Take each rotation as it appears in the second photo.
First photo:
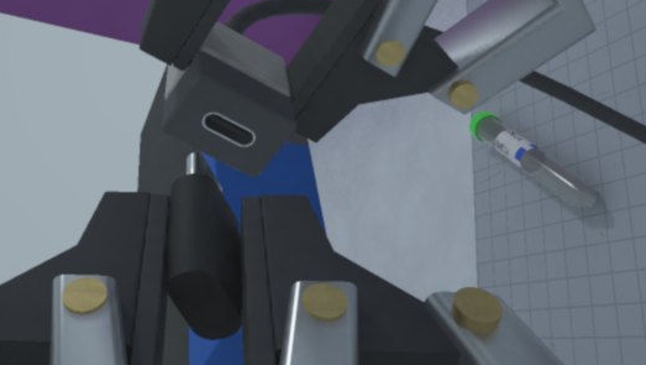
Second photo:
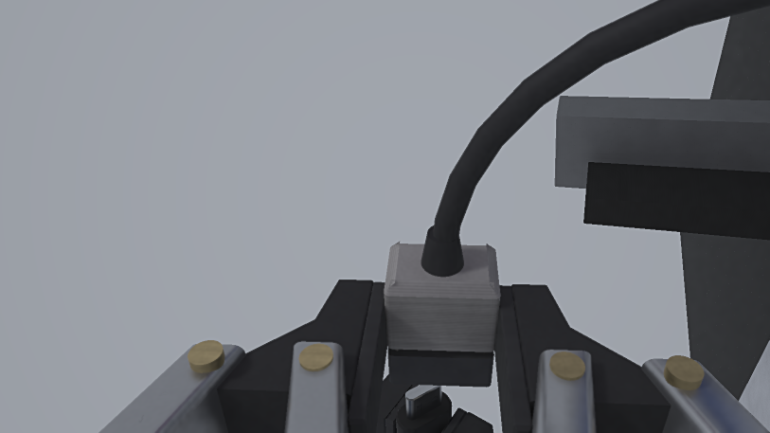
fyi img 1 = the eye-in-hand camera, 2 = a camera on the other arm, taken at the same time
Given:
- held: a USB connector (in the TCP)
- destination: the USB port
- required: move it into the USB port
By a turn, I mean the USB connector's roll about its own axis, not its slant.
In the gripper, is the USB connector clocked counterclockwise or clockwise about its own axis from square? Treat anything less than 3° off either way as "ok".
Clockwise
